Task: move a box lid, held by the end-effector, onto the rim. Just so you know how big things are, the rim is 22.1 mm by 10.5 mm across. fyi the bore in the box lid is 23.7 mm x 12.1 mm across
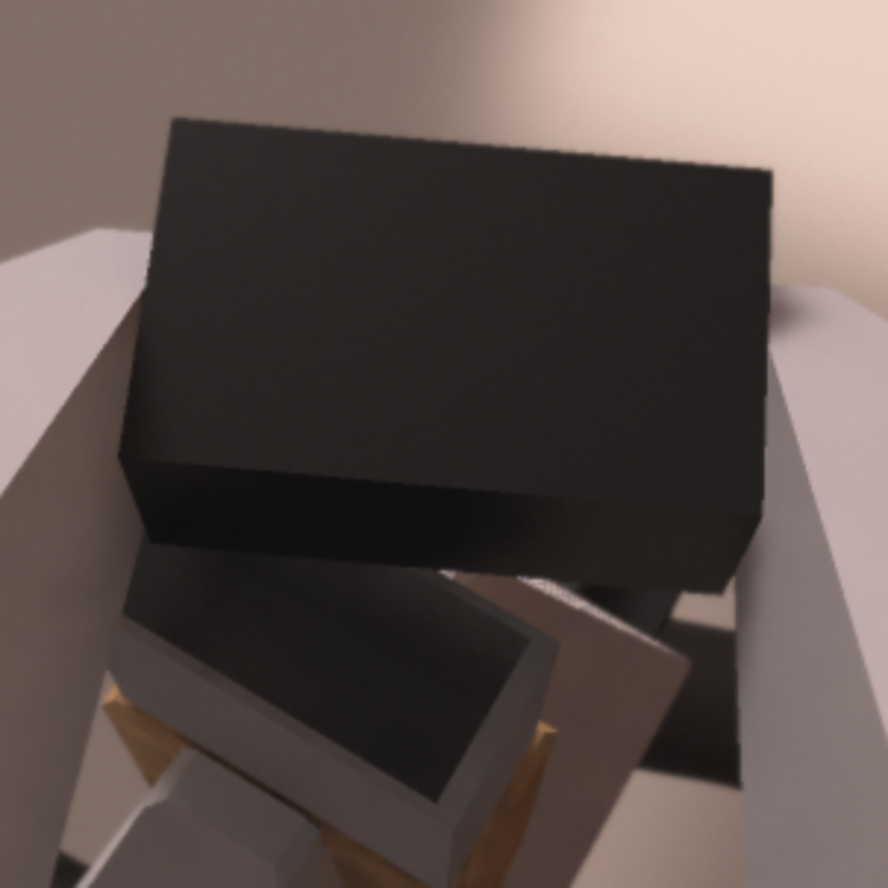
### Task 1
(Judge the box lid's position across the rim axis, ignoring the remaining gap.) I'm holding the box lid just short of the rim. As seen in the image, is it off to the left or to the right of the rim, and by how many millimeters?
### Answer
To the right, 7.2 mm

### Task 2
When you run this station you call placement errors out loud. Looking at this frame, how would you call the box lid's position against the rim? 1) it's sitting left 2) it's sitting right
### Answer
2

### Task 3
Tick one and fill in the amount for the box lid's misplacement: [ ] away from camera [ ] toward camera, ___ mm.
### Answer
Away from camera, 10.5 mm

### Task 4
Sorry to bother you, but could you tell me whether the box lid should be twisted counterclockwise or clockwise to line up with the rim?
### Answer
Clockwise

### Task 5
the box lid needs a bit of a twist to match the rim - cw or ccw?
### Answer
cw
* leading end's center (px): (450, 411)
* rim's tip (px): (313, 619)
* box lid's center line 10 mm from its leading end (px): (454, 340)
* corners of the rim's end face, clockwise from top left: (184, 424), (560, 641), (453, 830), (68, 597)
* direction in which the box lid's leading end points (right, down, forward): [-0.01, 0.42, 0.91]
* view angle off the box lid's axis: 20°
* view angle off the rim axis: 14°
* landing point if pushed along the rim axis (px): (450, 412)
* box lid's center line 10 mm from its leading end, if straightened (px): (454, 340)
